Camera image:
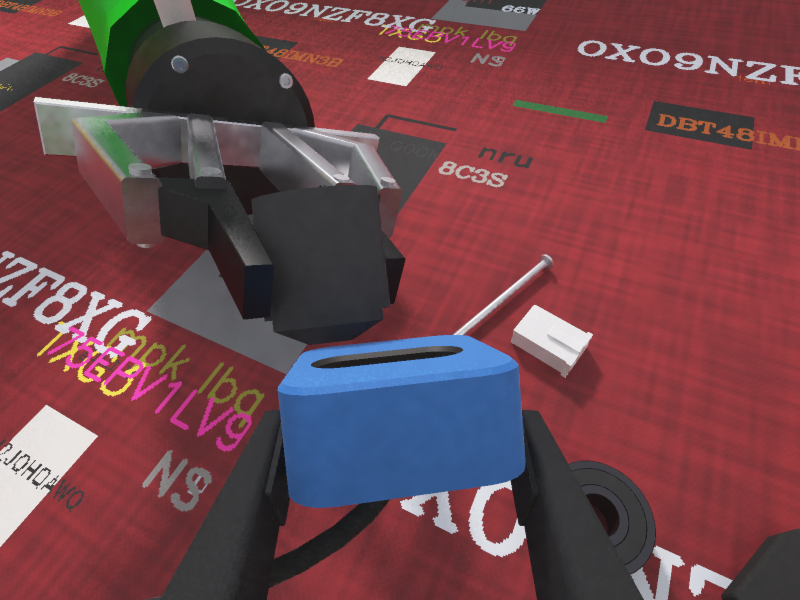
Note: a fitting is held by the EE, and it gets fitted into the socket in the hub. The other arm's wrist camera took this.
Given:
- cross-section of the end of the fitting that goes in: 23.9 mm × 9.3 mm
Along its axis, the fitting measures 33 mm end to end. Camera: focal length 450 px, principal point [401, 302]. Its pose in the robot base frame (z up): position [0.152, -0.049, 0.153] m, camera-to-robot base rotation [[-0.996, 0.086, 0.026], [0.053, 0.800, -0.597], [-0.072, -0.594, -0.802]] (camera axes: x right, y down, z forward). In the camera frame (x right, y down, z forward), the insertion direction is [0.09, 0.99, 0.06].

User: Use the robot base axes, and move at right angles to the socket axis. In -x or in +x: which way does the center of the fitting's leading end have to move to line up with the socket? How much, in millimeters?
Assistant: 13.5 mm -x
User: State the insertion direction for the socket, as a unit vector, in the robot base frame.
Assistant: [0.00, 0.76, -0.65]
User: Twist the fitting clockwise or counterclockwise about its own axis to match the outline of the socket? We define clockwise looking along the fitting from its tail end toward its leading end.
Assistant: counterclockwise
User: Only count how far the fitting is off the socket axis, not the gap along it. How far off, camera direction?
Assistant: 22.4 mm too far from the camera.
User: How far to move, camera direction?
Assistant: 22.4 mm toward the camera.
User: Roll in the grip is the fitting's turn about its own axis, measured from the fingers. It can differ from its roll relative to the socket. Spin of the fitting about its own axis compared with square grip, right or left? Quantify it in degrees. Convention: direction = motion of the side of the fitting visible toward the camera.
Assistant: 29° left
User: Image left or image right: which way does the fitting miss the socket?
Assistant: Image left
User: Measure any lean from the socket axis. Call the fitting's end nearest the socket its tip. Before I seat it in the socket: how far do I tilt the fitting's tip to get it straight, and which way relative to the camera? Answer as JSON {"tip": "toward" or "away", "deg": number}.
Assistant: {"tip": "away", "deg": 5}
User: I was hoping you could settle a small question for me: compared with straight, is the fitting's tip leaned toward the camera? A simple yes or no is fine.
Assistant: Yes
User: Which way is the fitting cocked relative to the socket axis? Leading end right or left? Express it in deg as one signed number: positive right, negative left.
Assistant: 1
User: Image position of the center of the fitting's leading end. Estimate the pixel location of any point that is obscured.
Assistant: [331, 342]
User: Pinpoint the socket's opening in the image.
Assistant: [387, 356]
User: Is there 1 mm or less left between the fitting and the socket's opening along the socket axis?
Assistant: yes
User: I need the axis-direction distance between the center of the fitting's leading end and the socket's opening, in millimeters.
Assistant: 0.4
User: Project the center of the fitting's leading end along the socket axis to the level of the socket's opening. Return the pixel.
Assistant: [331, 343]
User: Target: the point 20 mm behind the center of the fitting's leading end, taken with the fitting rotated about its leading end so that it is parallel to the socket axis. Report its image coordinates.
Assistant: [322, 250]
